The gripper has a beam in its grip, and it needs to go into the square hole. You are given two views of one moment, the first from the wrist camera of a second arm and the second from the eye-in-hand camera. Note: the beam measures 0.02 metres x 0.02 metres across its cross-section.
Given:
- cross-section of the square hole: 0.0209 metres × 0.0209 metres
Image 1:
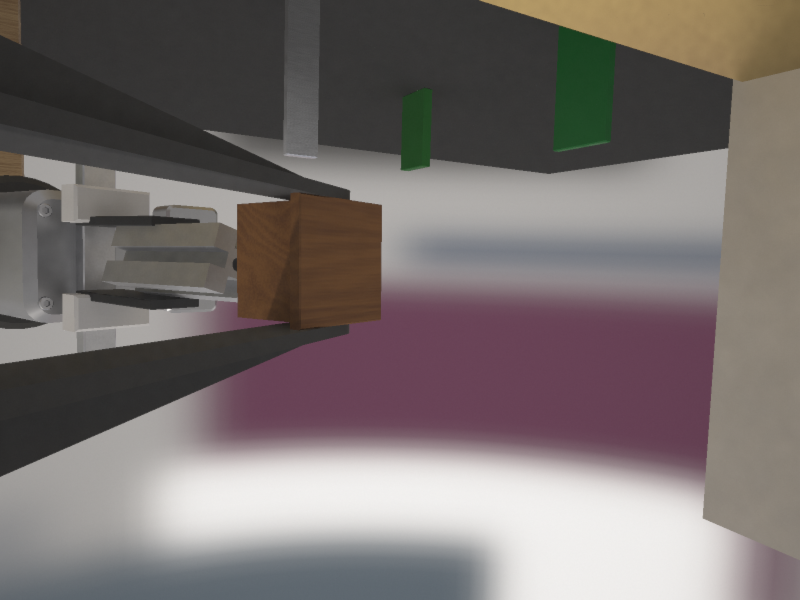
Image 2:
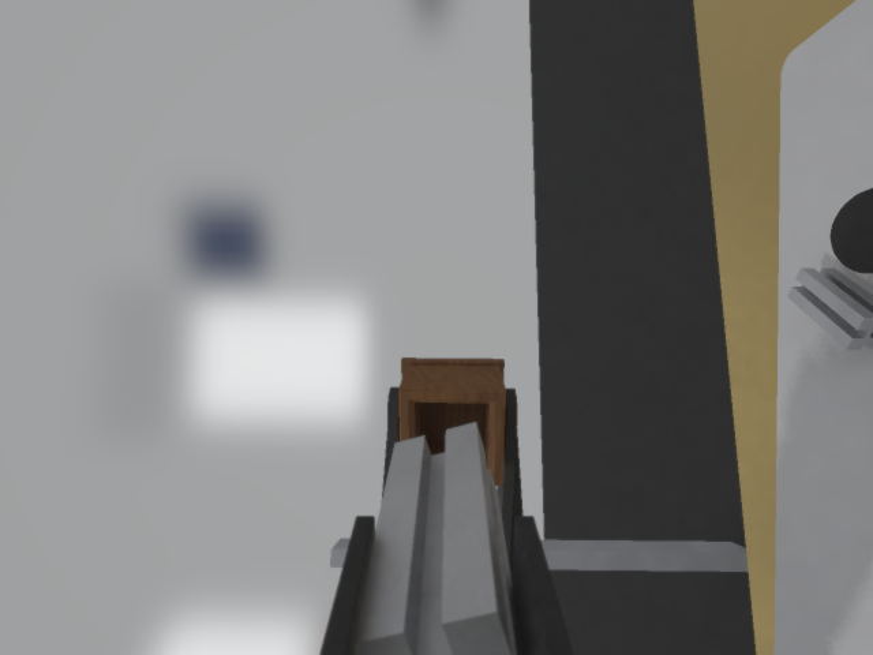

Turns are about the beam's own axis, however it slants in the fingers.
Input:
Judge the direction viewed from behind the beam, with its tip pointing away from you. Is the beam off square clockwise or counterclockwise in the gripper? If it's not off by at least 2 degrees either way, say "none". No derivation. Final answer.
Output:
Counterclockwise
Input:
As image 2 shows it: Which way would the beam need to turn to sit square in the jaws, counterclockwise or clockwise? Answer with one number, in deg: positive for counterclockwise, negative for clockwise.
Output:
-17
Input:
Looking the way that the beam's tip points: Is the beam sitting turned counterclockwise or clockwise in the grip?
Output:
Counterclockwise
